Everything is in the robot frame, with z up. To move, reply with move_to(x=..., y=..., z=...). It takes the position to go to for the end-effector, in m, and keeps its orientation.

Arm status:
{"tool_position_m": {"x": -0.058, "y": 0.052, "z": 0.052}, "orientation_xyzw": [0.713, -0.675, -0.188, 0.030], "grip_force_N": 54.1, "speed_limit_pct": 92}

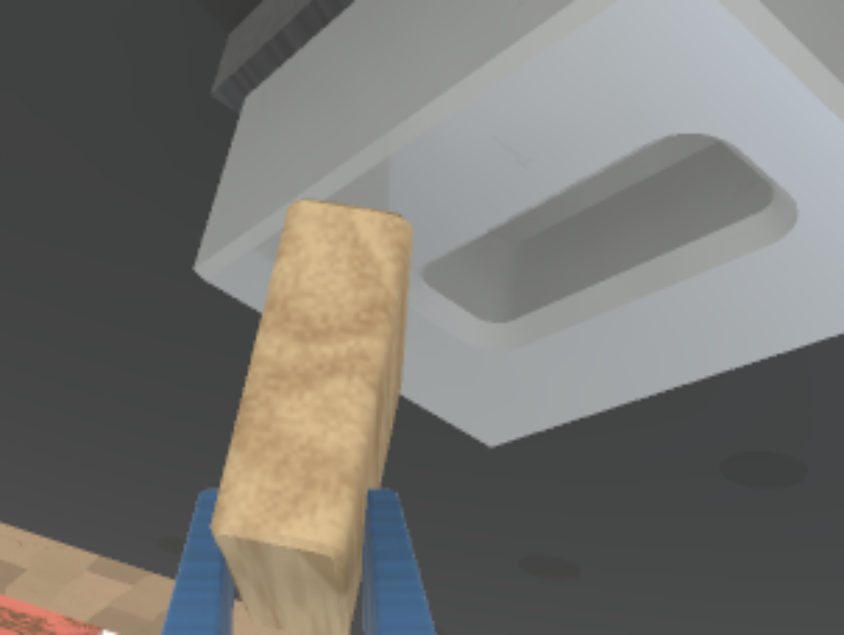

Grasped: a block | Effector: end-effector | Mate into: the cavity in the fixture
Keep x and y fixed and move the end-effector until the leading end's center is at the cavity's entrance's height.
move_to(x=-0.058, y=0.052, z=0.045)

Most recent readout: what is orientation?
[0.713, -0.675, -0.188, 0.030]

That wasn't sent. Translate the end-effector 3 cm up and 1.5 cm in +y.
move_to(x=-0.058, y=0.067, z=0.082)
